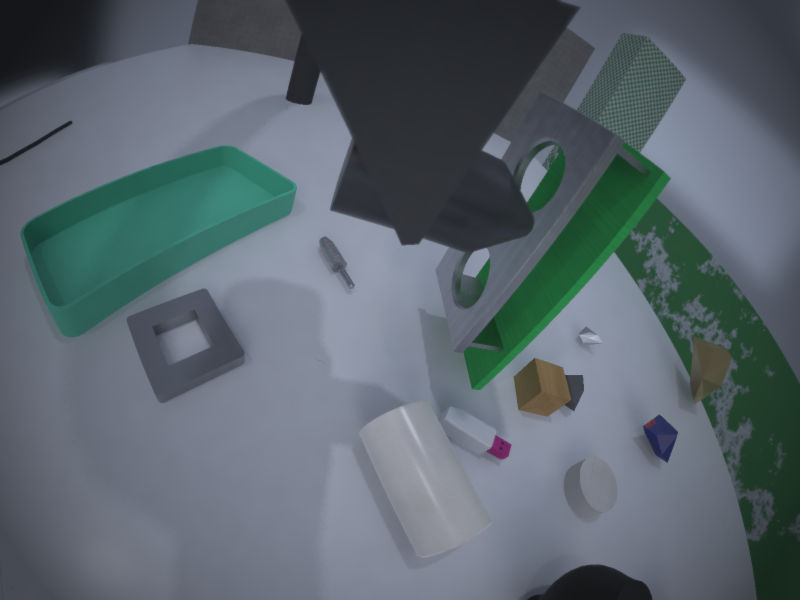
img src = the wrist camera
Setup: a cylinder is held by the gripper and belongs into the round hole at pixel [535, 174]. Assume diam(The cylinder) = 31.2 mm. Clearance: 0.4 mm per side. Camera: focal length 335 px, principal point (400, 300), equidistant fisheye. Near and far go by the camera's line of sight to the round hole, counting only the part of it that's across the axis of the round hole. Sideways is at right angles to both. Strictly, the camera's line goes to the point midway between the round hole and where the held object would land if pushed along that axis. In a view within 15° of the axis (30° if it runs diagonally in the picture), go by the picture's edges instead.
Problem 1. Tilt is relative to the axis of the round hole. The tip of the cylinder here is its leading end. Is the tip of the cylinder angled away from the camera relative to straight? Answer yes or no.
no
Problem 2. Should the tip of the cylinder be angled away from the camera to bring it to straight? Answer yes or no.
yes
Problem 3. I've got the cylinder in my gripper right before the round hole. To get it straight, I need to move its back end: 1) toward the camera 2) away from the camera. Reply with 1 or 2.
1
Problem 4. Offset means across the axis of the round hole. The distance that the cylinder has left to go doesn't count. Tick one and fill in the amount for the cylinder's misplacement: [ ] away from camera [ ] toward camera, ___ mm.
Toward camera, 25.2 mm
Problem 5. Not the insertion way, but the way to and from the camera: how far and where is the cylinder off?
25.2 mm too close to the camera
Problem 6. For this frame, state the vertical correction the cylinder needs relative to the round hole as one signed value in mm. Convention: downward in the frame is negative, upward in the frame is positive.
+18.4 mm
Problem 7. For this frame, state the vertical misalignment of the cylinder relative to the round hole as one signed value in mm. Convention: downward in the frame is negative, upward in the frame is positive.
-18.4 mm
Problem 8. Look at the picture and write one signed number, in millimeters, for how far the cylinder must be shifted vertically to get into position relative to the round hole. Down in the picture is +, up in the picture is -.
-18.4 mm
